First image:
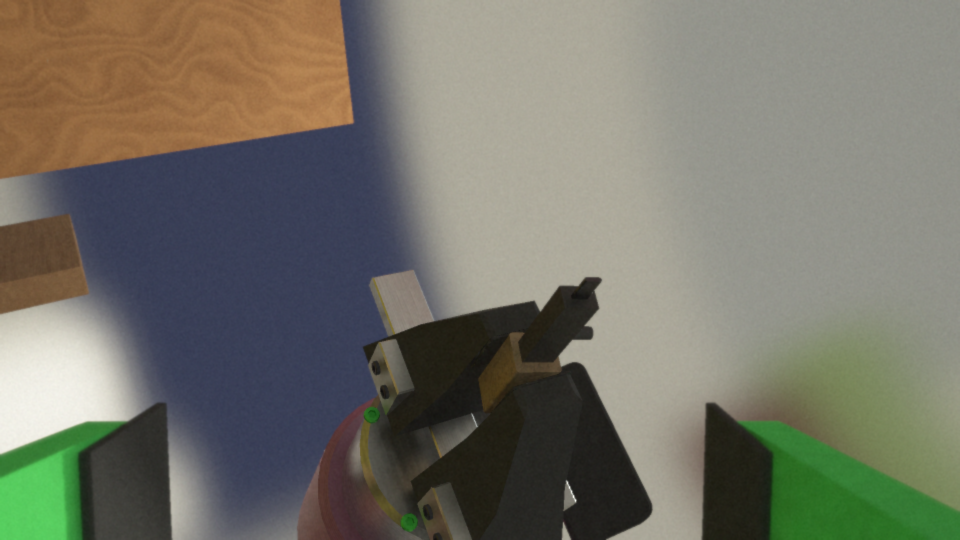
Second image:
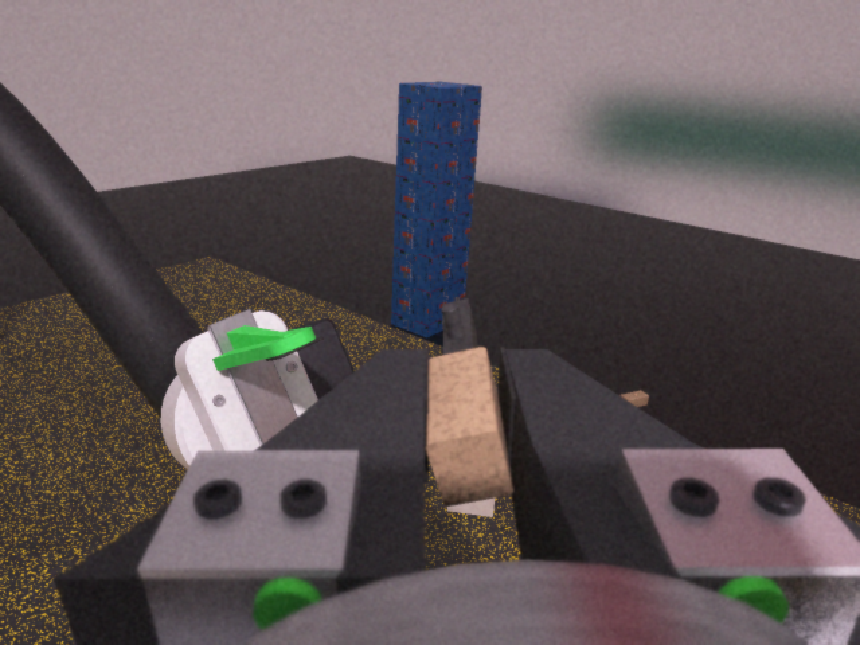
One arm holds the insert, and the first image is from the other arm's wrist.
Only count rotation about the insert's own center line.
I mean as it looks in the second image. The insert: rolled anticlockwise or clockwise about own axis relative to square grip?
Anticlockwise
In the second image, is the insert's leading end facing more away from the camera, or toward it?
Away
